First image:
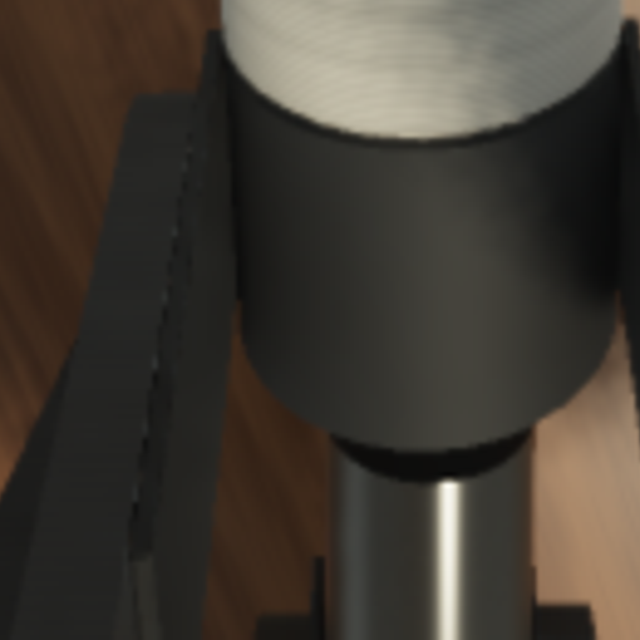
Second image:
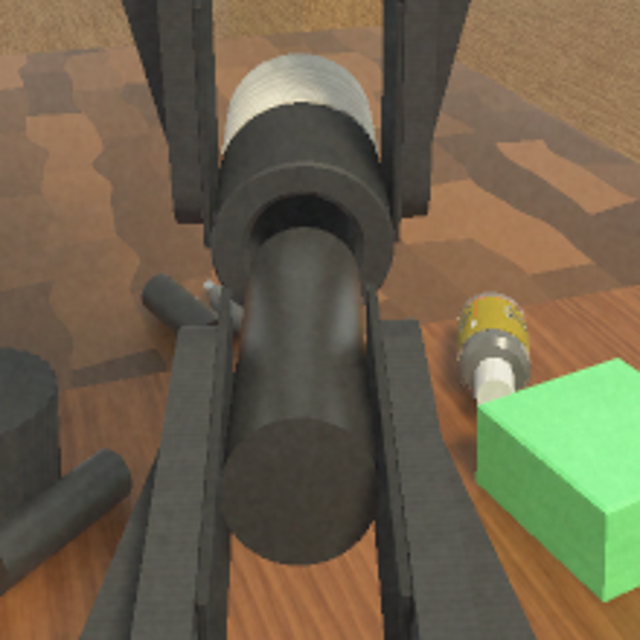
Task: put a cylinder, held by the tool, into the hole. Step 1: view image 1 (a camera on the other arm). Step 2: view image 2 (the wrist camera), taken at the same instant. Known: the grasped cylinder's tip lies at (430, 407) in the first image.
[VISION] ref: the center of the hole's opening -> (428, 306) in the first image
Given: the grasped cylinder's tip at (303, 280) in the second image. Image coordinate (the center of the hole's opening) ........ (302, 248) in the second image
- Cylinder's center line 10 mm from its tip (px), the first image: (429, 547)
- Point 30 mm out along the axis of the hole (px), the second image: (307, 401)
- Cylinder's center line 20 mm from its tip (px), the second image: (302, 367)
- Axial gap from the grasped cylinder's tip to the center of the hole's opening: 7.7 mm
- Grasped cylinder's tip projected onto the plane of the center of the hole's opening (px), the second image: (302, 247)
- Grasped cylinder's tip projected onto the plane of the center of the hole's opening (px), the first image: (428, 306)
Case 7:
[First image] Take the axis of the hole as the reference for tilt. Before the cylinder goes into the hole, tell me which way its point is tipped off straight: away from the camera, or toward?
Away
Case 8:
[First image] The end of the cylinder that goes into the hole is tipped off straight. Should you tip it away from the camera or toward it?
toward
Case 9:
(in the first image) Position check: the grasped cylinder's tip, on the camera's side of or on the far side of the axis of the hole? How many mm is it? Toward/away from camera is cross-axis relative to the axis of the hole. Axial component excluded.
0.0 mm
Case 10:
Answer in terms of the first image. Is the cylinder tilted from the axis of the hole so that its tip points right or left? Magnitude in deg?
Right, 1.3°
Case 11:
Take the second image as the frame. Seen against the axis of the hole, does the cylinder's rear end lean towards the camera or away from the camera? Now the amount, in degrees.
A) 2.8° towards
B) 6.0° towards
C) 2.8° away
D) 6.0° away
B
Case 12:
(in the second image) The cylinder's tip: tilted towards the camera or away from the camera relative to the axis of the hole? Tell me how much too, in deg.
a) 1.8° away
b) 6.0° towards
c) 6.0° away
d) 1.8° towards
c
